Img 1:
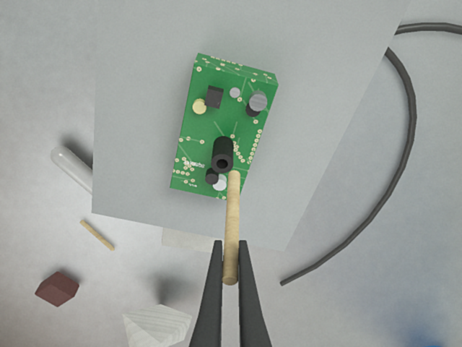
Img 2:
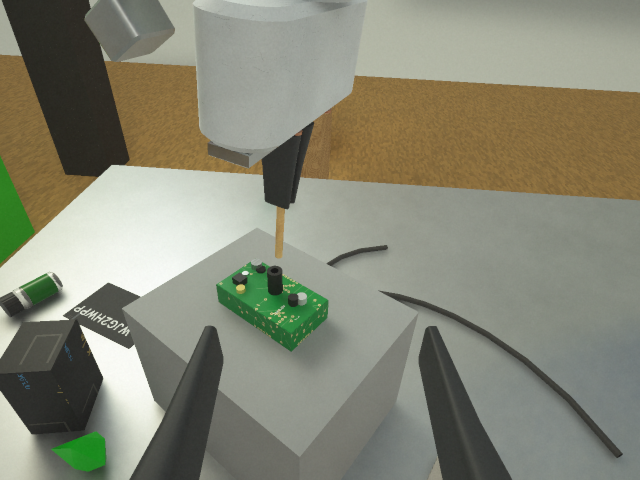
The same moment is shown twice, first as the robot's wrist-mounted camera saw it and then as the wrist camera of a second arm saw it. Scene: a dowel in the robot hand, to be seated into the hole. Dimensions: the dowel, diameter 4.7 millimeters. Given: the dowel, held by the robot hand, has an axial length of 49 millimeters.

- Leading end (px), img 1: (234, 174)
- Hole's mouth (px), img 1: (222, 163)
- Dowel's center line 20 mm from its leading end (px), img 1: (232, 209)
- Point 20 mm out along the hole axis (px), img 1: (220, 192)
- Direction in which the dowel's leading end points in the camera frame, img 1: [0.03, -0.61, 0.79]
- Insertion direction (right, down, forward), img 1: [0.01, -0.55, 0.83]
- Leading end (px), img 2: (278, 256)
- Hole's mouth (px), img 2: (274, 270)
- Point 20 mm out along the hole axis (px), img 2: (273, 244)
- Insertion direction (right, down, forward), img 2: [-0.04, 0.80, 0.59]
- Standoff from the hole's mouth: 7.5 mm
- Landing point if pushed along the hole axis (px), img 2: (278, 265)
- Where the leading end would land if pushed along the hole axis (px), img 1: (234, 164)

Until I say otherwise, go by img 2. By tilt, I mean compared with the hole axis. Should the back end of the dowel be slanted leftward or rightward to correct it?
It should be slanted leftward.

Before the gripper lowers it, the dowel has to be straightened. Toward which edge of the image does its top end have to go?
Left

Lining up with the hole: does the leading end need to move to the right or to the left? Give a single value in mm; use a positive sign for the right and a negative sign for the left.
-2.7

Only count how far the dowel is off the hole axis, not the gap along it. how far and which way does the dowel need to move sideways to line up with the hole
2.7 mm left

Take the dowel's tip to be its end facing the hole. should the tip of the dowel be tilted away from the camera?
no

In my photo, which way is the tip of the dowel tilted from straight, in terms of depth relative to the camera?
Away from the camera

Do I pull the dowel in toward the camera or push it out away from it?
Pull it in toward the camera, 4.3 mm.

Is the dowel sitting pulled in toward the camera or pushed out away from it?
Pushed out away from the camera, 4.3 mm.

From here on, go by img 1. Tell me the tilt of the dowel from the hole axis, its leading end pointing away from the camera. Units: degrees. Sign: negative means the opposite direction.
-4
